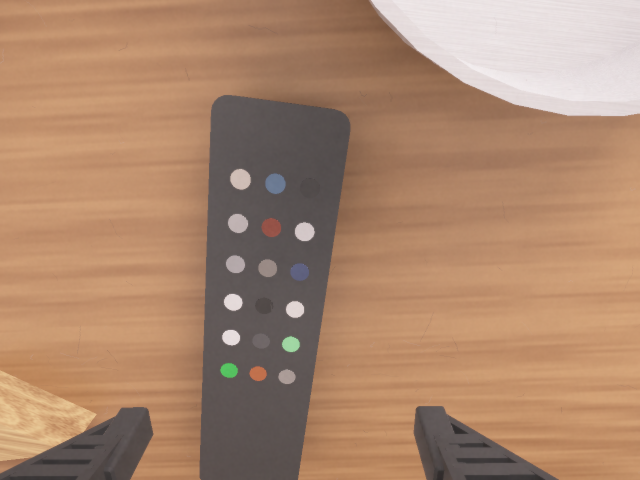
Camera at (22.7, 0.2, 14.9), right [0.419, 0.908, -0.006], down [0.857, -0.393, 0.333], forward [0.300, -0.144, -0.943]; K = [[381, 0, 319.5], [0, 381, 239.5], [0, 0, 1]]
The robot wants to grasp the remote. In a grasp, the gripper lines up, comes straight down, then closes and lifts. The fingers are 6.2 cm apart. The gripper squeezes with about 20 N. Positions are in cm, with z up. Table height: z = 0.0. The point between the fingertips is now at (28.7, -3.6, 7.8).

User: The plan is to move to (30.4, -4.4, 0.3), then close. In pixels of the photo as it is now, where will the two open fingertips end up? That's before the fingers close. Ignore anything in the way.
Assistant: (230, 321) and (371, 320)

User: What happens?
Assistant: A finger hits the remote on the way in.

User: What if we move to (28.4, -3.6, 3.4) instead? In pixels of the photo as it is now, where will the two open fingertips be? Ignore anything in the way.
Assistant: (201, 316) and (382, 315)

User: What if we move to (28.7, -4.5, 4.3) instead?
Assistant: (174, 346) and (364, 345)
